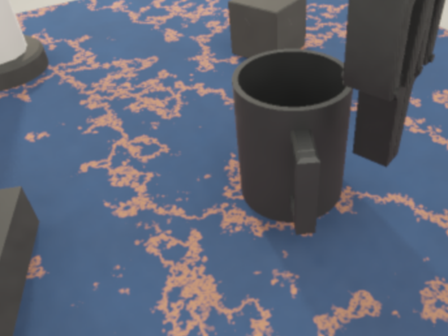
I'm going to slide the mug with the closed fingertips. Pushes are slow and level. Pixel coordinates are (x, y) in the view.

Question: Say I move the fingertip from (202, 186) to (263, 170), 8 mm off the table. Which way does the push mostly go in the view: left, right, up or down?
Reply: right

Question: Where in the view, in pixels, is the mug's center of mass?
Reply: (293, 149)

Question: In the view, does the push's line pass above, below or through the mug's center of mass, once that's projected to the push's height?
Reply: Above it

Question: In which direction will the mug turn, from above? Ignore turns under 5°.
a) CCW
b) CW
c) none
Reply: b
